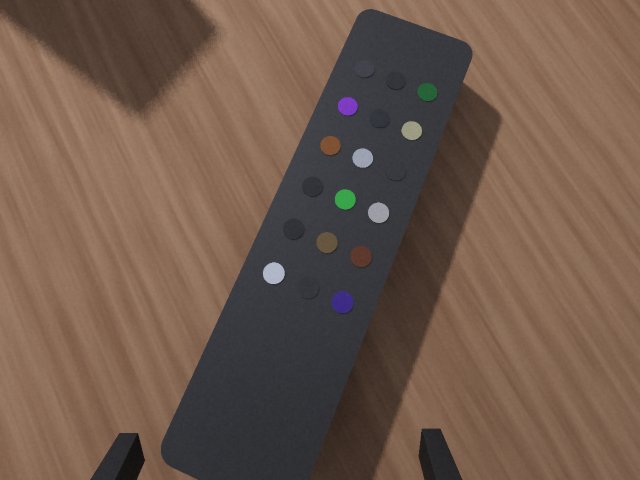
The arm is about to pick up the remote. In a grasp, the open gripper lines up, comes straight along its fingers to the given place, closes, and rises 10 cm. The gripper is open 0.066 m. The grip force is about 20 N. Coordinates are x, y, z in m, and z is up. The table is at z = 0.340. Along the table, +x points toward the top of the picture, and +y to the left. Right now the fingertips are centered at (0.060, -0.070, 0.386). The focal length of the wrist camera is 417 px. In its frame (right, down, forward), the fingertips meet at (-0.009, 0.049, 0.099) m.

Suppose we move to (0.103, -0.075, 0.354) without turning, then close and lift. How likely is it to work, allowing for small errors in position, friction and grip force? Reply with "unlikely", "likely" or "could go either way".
could go either way
